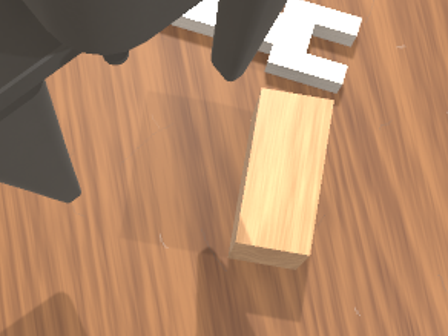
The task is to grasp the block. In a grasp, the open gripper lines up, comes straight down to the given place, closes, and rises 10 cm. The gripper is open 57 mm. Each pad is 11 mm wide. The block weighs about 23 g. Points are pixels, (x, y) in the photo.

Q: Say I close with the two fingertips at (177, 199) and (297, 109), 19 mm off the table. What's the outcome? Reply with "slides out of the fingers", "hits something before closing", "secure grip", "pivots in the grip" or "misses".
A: hits something before closing
